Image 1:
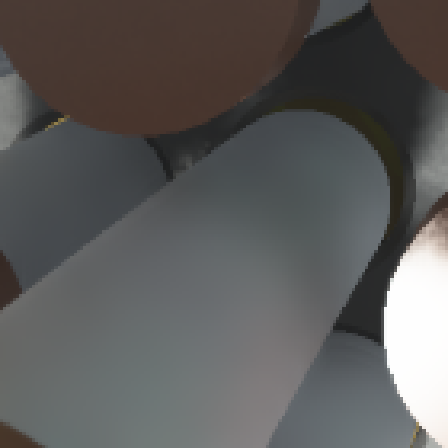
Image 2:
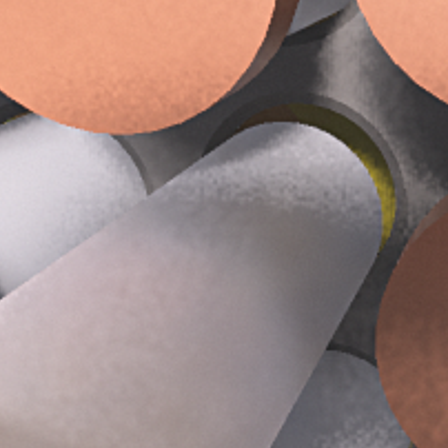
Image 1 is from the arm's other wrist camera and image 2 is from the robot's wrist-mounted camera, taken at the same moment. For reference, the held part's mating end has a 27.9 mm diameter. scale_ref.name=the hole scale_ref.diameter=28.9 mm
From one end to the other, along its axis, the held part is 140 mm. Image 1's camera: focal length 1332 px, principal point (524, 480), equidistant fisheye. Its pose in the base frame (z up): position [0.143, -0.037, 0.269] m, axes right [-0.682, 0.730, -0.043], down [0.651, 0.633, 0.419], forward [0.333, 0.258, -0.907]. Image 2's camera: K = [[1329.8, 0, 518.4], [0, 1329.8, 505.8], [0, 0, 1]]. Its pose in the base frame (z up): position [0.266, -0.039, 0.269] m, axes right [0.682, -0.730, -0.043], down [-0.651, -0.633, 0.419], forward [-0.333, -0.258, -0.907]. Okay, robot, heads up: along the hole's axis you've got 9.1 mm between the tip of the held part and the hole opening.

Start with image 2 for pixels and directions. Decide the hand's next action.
It's lined up and straight, so guide it straight in.
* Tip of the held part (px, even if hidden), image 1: (302, 197)
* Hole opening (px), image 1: (314, 187)
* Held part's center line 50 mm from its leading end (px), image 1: (218, 291)
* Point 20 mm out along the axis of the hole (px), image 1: (288, 217)
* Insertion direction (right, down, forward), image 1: [0.04, -0.42, 0.91]
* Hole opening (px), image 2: (301, 200)
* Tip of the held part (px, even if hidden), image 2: (290, 216)
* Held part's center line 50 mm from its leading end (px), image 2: (205, 312)
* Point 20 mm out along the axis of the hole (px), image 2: (275, 230)
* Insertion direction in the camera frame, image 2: [0.04, -0.42, 0.91]
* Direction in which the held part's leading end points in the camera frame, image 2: [0.04, -0.42, 0.91]
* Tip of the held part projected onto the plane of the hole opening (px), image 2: (302, 203)
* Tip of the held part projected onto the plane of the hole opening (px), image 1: (313, 185)
